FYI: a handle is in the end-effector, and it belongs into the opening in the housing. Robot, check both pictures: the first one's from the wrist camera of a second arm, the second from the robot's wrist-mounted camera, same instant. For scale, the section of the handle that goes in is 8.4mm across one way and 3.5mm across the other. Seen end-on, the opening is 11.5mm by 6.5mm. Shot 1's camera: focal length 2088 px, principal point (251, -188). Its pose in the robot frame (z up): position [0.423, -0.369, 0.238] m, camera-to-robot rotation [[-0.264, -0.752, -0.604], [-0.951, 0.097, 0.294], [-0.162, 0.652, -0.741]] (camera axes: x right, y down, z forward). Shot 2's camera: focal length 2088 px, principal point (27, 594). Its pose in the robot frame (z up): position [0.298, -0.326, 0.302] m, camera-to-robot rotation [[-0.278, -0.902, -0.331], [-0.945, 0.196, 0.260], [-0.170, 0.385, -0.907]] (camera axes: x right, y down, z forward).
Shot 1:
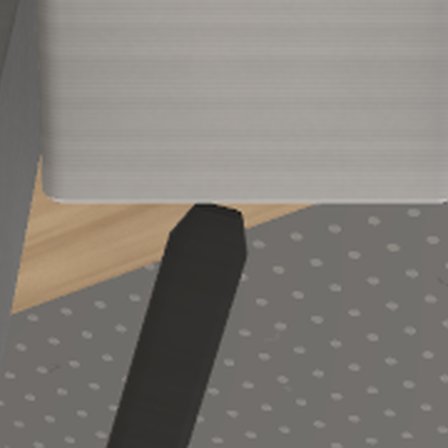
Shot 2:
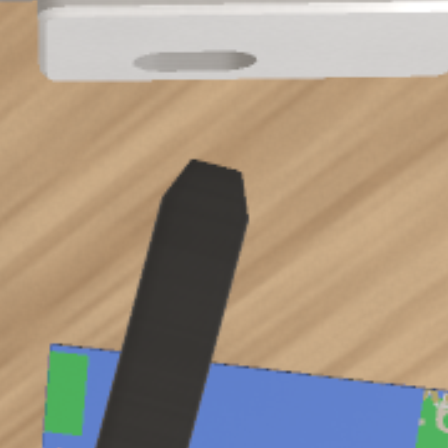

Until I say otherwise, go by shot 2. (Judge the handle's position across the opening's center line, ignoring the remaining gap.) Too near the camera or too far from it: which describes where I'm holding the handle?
Too far from it.
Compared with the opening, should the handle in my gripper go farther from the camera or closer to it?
It should go closer to the camera.
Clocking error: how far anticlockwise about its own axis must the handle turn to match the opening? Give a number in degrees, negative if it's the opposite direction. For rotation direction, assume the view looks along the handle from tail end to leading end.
0
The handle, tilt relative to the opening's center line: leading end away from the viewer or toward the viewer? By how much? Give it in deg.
Away, 2°
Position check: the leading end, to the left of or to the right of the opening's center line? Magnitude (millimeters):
Right, 1.9 mm
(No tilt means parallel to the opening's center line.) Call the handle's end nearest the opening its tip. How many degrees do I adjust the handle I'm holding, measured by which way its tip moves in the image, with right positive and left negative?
-15°
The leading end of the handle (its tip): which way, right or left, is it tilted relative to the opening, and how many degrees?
Right, 15°
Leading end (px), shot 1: (219, 209)
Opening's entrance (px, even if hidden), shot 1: (198, 135)
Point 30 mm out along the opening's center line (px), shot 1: (200, 397)
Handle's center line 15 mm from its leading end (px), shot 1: (181, 335)
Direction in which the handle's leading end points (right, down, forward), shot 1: [0.27, -0.92, -0.28]
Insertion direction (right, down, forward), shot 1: [0.00, -0.96, -0.30]
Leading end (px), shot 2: (216, 167)
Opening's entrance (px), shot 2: (194, 61)
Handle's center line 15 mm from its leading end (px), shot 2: (175, 322)
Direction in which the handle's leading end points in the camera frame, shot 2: [0.26, -0.97, 0.03]
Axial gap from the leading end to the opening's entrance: 9.4 mm
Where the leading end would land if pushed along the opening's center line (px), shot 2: (214, 67)
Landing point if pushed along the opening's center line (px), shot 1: (218, 126)
